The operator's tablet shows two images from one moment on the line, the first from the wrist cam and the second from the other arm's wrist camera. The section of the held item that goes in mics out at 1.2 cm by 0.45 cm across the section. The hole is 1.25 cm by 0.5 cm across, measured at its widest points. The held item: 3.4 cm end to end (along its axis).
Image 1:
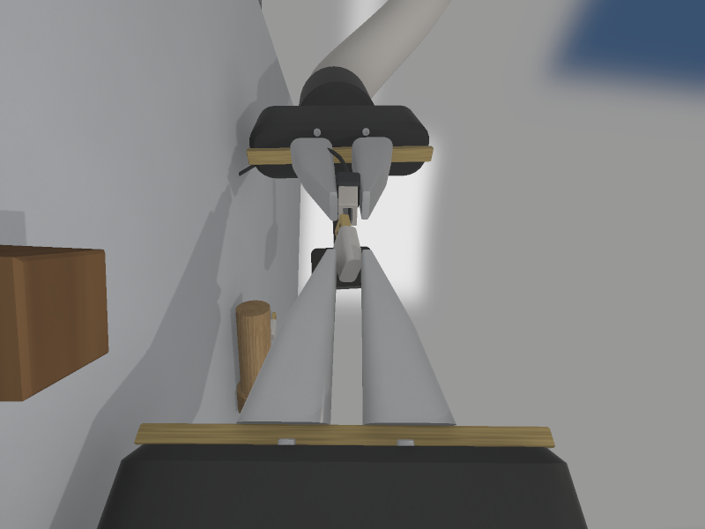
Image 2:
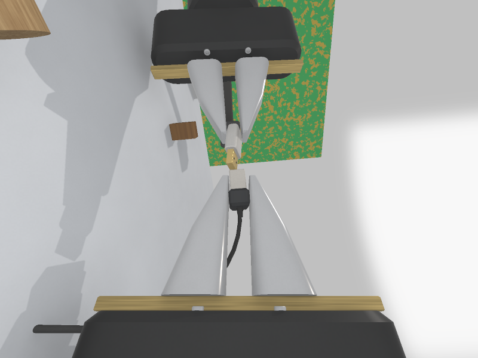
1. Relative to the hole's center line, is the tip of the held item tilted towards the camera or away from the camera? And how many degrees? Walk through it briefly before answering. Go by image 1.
If it were straight, the held item would be seen about 51° from end-on
It's seen about 40° from end-on
Its back end leans 51 - 40 = 11° towards the camera, so its tip points away from the camera
So: Away, 11 deg
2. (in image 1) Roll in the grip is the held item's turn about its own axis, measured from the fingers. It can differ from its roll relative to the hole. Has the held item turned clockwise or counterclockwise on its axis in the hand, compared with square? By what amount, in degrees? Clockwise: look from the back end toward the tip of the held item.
Clockwise, 16 deg
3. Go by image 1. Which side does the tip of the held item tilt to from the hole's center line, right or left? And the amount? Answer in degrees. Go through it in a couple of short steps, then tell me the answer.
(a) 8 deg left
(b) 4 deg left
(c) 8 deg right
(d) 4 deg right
Tip at (341, 222)
30 mm back along its center line: (349, 264)
If it were straight, that would be at (339, 272)
The difference has a component of 9.3 px right
At about 2.13 px/mm, that's 9.3 / 2.13 = 4.4 mm
Its back end leans asin(4.4 / 30) = 8° that way, so its tip points left
So: a
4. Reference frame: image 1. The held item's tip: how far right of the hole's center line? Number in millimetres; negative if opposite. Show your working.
Tip at (341, 222), hole at (347, 215)
Gap along the axis ≈ 4.8 mm
Pushed straight in, it lands at (341, 215)
Its miss has a component of 5.9 px left
Scale that way ≈ 1.86 px/mm
Offset = 5.9 / 1.86 = 3.2 mm
So: -3.2
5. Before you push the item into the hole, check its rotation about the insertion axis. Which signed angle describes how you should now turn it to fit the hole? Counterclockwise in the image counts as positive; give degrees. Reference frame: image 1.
+17°
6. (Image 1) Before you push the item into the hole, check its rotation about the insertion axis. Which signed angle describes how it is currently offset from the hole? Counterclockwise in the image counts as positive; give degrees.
-17°
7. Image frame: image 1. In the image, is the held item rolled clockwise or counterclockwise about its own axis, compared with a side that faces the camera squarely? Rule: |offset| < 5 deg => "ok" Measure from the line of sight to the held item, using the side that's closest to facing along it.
Clockwise
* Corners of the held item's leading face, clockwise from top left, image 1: (340, 213), (348, 214), (342, 231), (334, 230)
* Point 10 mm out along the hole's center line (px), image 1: (347, 230)
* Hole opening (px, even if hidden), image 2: (236, 173)
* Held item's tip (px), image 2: (231, 167)
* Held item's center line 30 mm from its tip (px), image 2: (234, 134)
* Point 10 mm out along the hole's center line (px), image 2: (235, 160)
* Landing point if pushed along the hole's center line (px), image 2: (232, 174)
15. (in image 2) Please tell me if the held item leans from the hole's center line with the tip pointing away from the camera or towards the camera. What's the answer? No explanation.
Towards
